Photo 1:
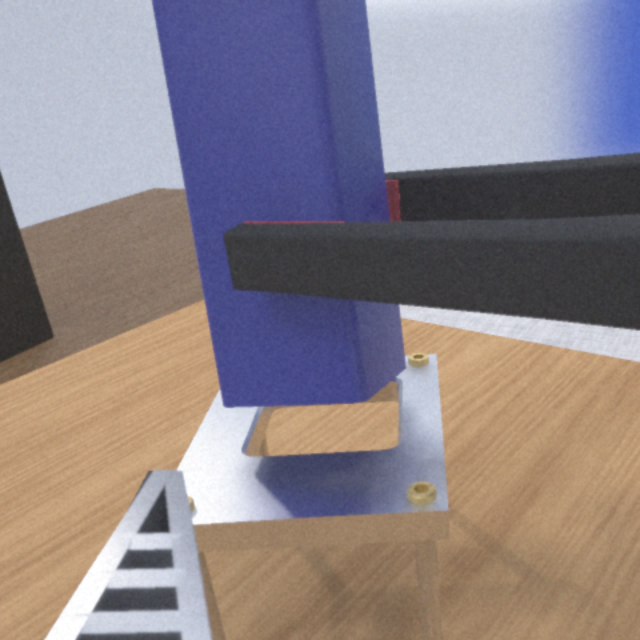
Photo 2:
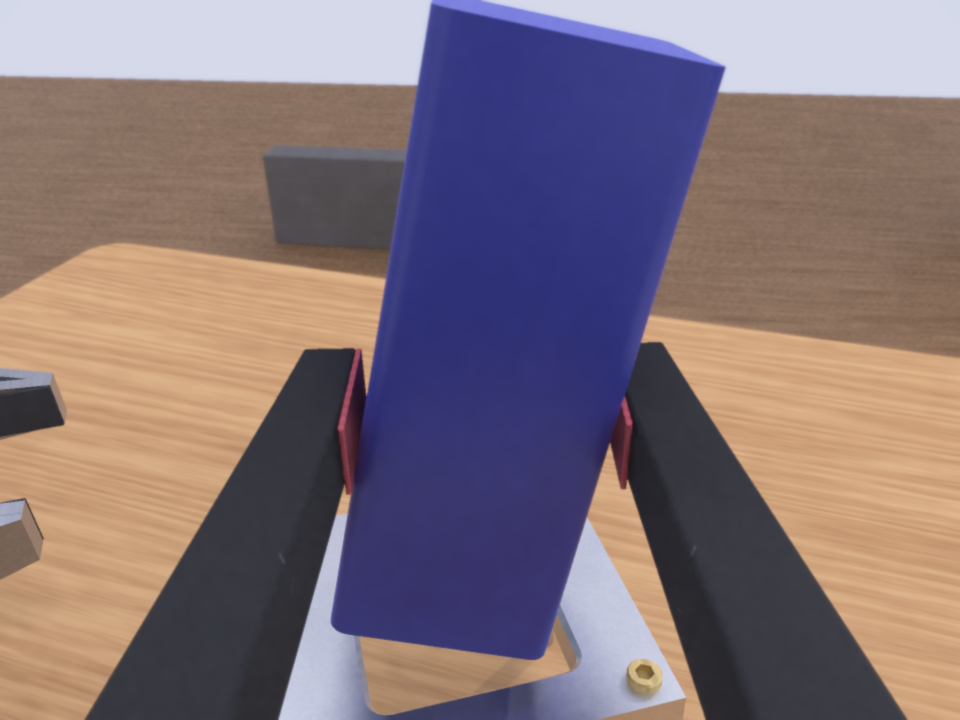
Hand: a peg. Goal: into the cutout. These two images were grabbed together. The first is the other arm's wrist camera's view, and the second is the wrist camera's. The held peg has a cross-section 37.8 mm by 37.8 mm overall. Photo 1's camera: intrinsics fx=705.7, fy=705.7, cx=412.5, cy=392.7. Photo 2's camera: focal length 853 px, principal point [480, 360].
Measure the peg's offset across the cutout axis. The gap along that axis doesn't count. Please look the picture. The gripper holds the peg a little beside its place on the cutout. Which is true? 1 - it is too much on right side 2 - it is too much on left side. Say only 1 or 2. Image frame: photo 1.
2

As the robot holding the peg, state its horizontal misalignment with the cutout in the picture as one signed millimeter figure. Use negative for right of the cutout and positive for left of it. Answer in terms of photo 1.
+1.0 mm

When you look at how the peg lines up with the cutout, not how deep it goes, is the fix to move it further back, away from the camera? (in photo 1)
Yes

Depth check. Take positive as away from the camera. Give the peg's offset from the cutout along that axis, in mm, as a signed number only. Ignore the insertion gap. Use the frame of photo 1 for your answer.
-2.1

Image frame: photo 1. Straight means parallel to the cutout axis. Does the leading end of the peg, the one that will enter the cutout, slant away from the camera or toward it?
toward
